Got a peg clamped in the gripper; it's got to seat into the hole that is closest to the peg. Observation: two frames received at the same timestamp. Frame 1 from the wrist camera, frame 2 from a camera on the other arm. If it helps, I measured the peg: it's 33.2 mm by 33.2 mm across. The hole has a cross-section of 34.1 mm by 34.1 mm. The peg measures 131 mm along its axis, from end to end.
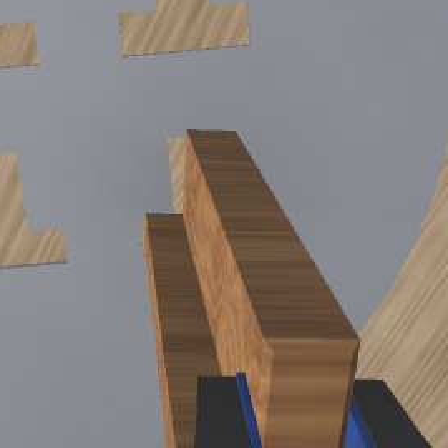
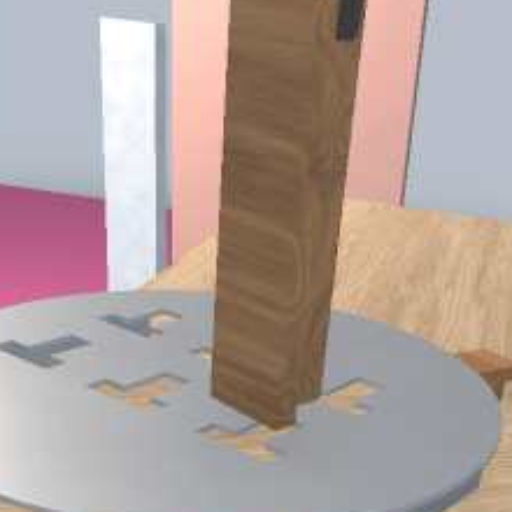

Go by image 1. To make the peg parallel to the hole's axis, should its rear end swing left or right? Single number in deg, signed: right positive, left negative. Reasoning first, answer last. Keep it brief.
Leading end at (206, 190)
50 mm back along its center line: (229, 252)
If it were straight, that would be at (222, 252)
The difference has a component of 6.9 px right
At about 4.49 px/mm, that's 6.9 / 4.49 = 1.5 mm
Its rear end leans asin(1.5 / 50) = 2° that way, so its leading end points left
Answer: -2

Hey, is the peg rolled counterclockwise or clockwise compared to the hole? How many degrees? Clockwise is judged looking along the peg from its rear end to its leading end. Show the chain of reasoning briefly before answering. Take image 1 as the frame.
Across its leading end, its midline runs from (150, 188) to (262, 191)
Matched to the hole, that would run from (151, 195) to (262, 184)
So it's rolled about 7° clockwise
Answer: Clockwise, 7°

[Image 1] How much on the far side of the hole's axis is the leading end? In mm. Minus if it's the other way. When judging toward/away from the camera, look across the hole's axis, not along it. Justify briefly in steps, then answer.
Image 1: leading end at (206, 190), hole at (196, 195)
Image 2: leading end at (275, 404), hole at (260, 432)
Let g be the gap along the axis, d the offset away from image 1's camera, and s the offset to the right in image 1
s ≈ 3.1 mm
In image 1 it looks -0.9 mm out along the axis: 0.29 g + 0.96 d - 0.02 s = -0.9
In image 2 it looks 10.3 mm out along the axis: 0.91 g - 0.37 d - 0.21 s = 10.3
Solving: g = 10.4 mm, d = -4.0 mm
Answer: -4.0
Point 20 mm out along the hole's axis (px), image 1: (201, 217)
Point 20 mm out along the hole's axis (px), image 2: (263, 380)
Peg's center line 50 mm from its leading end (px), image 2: (287, 266)
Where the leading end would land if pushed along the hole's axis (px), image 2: (273, 430)
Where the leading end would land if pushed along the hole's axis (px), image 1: (204, 180)
